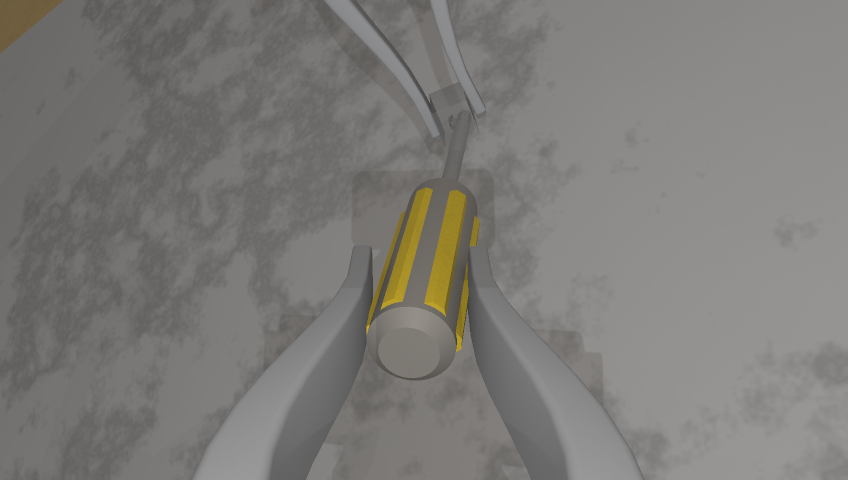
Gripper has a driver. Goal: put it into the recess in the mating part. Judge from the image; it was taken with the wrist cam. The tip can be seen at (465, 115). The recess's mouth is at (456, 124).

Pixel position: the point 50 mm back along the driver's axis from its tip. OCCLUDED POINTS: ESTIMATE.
(450, 177)
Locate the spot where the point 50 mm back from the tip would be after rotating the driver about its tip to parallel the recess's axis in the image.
(478, 167)
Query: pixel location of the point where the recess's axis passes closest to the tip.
(459, 141)
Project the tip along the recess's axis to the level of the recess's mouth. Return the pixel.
(460, 99)
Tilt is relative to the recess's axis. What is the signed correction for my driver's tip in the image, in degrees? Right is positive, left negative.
-9.7°
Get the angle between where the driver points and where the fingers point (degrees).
10.8°
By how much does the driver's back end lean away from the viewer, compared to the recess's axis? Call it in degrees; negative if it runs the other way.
1.6
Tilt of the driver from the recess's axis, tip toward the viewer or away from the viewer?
toward
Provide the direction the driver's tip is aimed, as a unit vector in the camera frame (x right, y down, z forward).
[0.13, -0.49, 0.87]
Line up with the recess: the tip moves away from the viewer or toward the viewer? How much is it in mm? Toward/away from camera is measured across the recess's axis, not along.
away, 8.7 mm
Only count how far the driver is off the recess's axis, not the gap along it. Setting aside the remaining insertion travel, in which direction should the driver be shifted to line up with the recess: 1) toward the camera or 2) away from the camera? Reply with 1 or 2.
2
